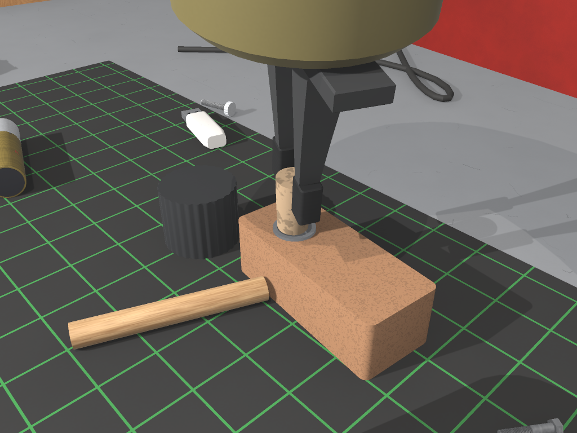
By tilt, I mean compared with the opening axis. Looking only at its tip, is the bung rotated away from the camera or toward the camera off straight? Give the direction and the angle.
Away from the camera, 5.7°
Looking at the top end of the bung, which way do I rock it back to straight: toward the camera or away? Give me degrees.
Away from the camera, 5.7°
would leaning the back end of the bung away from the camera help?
yes
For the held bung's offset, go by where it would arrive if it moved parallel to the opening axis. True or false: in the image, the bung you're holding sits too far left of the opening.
True
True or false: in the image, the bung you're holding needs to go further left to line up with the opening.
False
